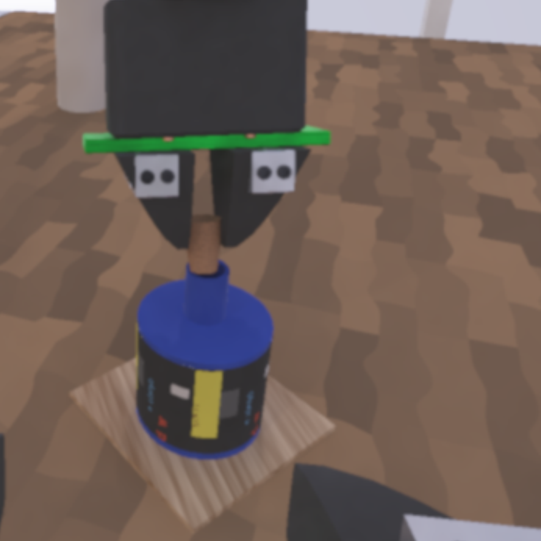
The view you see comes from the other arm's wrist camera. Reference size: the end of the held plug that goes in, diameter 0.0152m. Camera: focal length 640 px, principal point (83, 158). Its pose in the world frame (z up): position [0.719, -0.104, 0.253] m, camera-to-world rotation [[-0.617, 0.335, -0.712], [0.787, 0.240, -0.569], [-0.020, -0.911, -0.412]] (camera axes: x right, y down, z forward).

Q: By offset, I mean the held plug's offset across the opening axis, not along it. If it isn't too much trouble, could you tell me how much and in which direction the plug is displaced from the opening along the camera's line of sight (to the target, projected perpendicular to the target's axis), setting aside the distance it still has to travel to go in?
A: 4 mm toward the camera
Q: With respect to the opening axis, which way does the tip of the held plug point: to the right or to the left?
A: Right
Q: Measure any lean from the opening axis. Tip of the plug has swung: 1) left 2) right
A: 2
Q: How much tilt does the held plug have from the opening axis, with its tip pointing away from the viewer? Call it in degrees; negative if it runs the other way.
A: -16
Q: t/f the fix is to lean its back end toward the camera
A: true
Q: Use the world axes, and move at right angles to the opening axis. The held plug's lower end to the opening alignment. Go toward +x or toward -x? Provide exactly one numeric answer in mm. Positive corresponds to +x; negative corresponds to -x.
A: -4
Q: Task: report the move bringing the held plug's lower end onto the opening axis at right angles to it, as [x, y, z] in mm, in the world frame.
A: [-4.4, -0.1, 0.0]
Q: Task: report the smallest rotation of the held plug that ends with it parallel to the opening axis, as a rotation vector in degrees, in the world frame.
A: [-12, 12, 0]
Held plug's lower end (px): (203, 269)
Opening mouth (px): (207, 268)
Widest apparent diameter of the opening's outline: 35 px
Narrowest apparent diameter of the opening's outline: 19 px
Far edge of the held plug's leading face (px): (204, 265)
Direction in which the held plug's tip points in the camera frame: [0.05, 0.99, 0.14]
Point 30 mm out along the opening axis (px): (211, 210)
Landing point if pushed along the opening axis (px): (203, 273)
